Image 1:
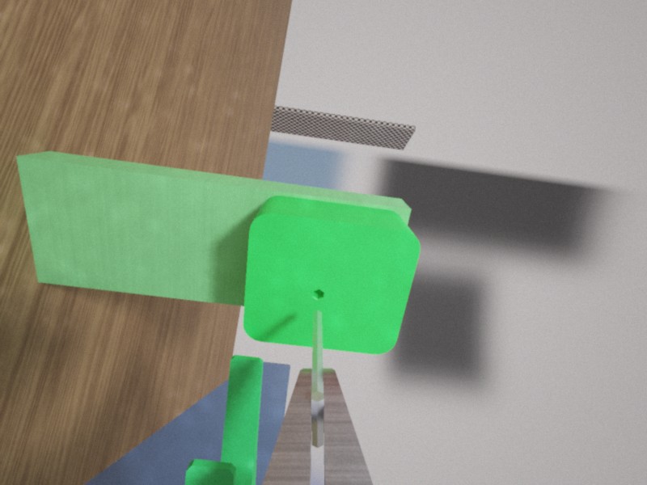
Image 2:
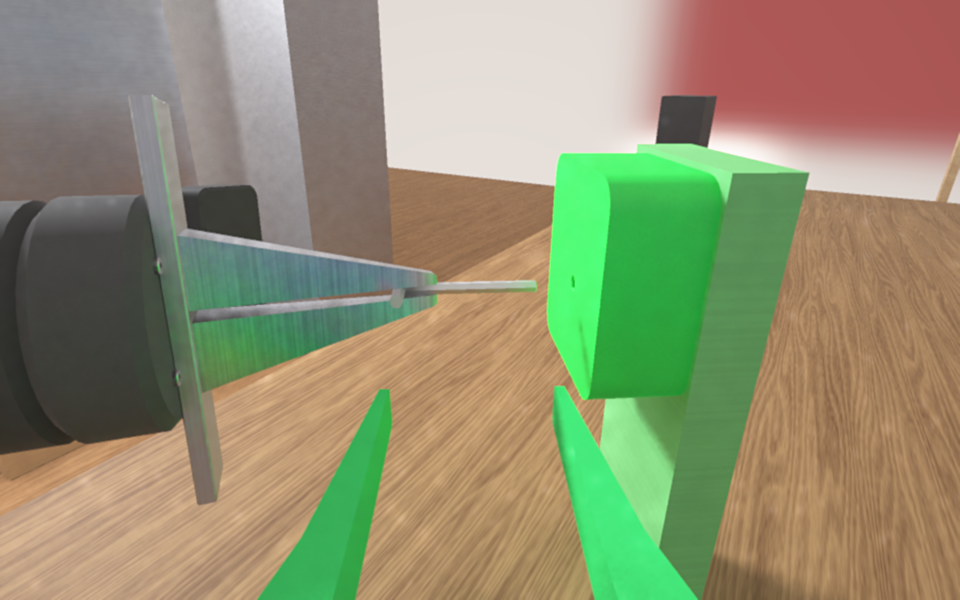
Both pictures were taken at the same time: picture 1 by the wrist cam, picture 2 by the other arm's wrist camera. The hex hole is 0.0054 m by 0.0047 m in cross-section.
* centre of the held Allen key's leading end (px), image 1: (317, 313)
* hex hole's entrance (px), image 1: (318, 294)
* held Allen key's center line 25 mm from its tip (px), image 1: (317, 349)
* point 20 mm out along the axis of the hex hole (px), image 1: (318, 317)
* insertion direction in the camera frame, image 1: [0.00, -0.36, 0.93]
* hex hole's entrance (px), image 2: (572, 283)
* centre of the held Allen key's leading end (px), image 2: (535, 286)
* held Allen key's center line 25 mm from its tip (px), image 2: (469, 287)
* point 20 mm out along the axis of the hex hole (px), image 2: (520, 284)
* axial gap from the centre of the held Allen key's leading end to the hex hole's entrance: 14.6 mm
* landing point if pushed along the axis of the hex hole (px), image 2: (574, 285)
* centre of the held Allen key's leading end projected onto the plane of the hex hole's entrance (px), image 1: (317, 297)
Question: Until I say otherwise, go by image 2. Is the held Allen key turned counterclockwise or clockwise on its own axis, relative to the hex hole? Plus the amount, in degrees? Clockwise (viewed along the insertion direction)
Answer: Hard to tell from this view: somewhere between 4° clockwise and 25° counterclockwise. A closer look or another angle would help.
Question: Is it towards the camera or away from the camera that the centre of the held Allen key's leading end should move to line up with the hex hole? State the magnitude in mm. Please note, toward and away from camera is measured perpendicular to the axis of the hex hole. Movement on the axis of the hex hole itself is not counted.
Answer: 1.5 mm away
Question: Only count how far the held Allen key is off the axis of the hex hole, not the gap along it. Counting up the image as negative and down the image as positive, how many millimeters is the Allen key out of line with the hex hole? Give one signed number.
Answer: +0.8 mm
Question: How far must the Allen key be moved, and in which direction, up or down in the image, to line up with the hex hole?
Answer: 0.8 mm up
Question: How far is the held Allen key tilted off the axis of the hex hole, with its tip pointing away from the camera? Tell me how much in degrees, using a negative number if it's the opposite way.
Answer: 0
